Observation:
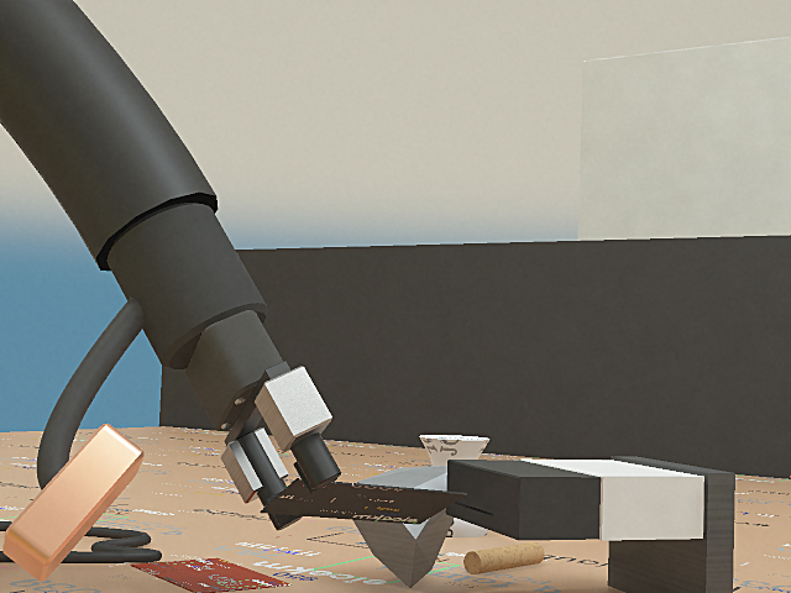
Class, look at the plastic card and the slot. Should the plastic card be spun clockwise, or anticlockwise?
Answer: clockwise

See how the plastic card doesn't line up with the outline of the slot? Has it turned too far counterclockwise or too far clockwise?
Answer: counterclockwise

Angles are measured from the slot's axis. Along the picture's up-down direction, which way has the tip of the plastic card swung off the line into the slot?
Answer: Downward

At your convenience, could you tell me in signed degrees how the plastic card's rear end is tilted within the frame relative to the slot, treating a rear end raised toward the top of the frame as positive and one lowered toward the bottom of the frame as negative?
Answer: +4°

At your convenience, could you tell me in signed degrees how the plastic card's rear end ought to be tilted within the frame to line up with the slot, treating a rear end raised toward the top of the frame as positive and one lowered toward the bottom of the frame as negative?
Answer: -4°

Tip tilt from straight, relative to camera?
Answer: 4° away from the camera.

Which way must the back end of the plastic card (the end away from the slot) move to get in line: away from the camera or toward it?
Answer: Away from the camera
